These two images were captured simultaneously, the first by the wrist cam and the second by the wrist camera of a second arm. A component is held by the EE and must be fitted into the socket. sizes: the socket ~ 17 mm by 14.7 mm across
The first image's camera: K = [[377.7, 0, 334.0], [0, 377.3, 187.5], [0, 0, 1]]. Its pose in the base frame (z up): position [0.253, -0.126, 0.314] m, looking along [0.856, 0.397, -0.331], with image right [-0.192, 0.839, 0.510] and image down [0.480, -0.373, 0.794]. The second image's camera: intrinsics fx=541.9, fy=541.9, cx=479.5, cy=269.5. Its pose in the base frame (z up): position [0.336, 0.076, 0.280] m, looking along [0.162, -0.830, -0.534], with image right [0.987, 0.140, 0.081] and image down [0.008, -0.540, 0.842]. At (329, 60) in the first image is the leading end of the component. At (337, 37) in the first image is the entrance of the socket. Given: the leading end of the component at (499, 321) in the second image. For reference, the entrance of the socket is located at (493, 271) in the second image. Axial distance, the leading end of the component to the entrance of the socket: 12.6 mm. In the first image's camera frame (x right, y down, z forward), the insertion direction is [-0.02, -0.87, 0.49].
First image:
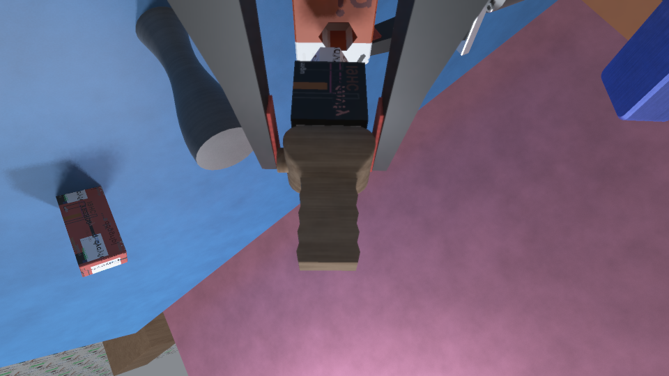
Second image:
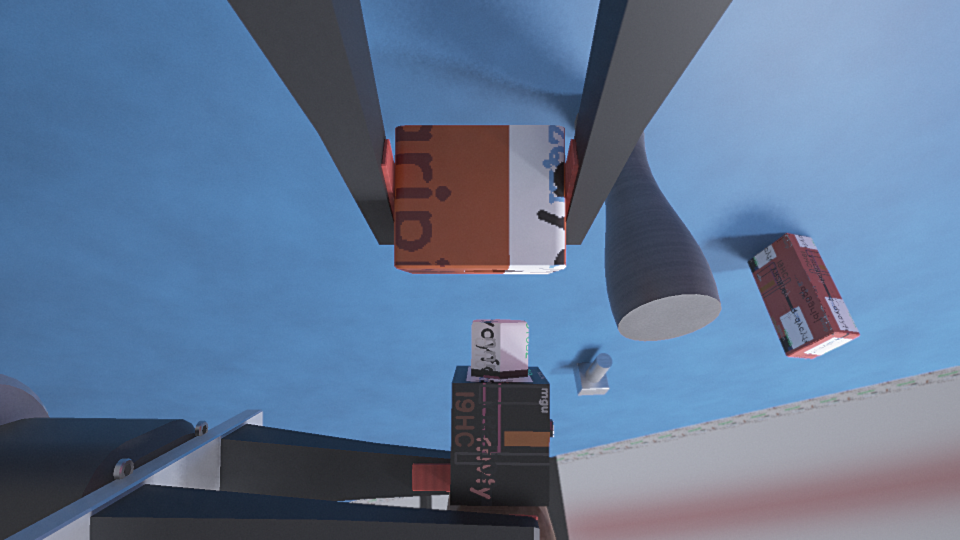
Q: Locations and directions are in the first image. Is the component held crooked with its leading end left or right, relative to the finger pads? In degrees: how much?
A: 0°
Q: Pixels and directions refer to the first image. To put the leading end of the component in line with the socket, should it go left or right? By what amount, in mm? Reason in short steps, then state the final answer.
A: Leading end at (329, 60), socket at (337, 37)
Gap along the axis ≈ 12.6 mm
Pushed straight in, it lands at (329, 39)
Its miss has a component of 8.9 px left
Scale that way ≈ 2.3 px/mm
Offset = 8.9 / 2.3 = 3.9 mm
So: Right, 3.9 mm
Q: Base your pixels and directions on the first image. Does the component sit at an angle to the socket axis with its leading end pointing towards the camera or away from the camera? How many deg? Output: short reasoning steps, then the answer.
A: If it were straight, the component would be seen about 42° from end-on
It's seen about 42° from end-on
Its back end leans 42 - 42 = 0°
So: 0°
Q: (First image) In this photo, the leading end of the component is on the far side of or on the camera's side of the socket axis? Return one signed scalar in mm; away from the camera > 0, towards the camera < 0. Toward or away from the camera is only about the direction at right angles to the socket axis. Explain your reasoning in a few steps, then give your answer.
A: The first image: leading end at (329, 60), socket at (337, 37)
The second image: leading end at (499, 321), socket at (493, 271)
Let g be the gap along the axis, d the offset away from the first image's camera, and s the offset to the right in the first image
s ≈ -3.9 mm
In the first image it looks 8.9 mm out along the axis: 0.63 g + 0.77 d + 0.01 s = 8.9
In the second image it looks 12.7 mm out along the axis: 1.0 g - 0.04 s = 12.7
Solving: g = 12.5 mm, d = 1.3 mm
So: 1.3
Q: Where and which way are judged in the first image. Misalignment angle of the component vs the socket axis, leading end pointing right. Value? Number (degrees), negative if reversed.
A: 1
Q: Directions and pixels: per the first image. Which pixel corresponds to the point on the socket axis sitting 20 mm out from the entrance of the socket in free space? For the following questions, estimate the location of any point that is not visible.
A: (339, 70)
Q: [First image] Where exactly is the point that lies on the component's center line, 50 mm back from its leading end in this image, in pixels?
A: (328, 159)
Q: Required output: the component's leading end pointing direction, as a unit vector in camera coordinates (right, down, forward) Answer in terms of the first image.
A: [0.00, -0.87, 0.50]
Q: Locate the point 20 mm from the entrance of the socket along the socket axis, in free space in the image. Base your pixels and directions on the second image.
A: (493, 351)
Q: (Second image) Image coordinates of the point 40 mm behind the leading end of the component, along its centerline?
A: (497, 479)
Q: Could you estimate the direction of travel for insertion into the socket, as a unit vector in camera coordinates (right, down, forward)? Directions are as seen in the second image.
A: [0.00, -1.00, 0.05]
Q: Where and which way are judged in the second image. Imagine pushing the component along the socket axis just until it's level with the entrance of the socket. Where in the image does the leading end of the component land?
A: (499, 271)
